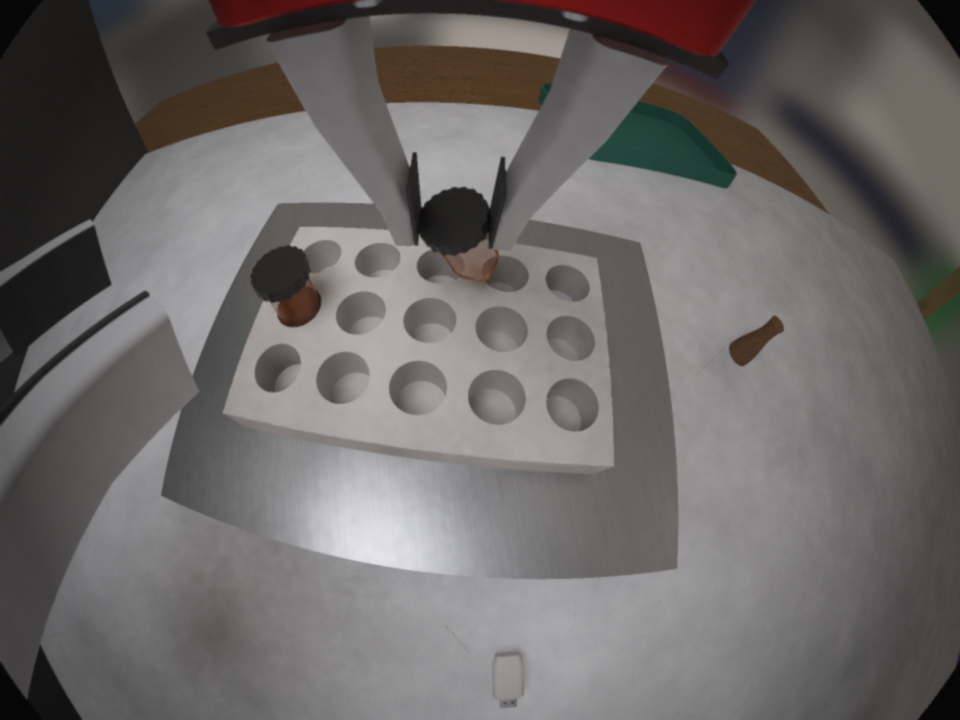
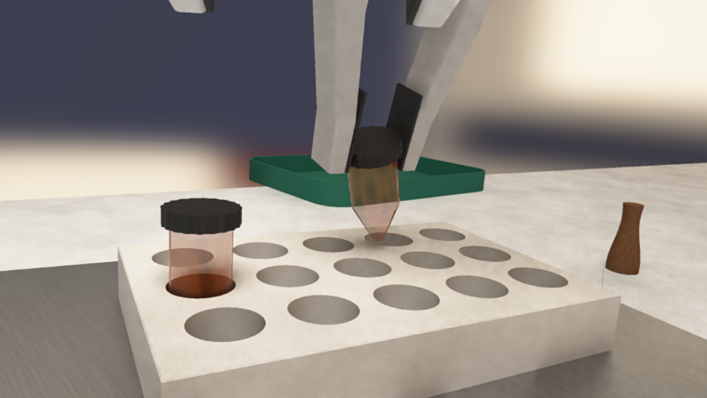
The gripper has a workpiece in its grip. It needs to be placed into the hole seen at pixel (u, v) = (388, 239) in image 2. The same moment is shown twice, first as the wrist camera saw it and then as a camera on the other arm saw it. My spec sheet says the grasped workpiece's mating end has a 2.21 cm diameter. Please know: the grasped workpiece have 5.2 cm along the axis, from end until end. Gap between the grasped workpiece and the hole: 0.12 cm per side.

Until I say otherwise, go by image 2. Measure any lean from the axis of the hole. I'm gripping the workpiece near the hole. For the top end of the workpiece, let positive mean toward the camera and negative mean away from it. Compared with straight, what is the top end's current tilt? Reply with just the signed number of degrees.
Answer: 22
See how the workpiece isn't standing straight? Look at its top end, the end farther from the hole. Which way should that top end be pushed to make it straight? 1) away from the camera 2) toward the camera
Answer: 1
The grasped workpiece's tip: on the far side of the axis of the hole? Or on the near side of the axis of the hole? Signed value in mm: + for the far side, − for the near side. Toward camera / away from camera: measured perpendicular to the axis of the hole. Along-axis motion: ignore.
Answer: -11.7
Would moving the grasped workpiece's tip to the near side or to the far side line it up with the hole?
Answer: far side
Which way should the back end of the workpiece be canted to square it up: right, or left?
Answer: It should be canted right.
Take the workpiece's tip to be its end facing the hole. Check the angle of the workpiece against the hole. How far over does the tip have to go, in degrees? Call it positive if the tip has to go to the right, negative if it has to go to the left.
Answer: -7°
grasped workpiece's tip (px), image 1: x=484, y=276
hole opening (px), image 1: x=505, y=273
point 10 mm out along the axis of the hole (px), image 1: x=508, y=260
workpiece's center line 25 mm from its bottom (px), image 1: x=471, y=251
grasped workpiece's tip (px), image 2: x=378, y=237
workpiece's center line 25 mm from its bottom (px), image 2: x=374, y=194
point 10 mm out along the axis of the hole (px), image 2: x=390, y=219
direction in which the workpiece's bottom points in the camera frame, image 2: [0.09, 0.83, 0.54]
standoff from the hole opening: 3.5 mm
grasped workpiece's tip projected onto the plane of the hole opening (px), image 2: x=377, y=244
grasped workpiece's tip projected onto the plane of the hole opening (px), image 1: x=483, y=281
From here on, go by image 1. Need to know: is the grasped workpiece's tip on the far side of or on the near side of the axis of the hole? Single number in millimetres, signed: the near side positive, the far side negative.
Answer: +8.1
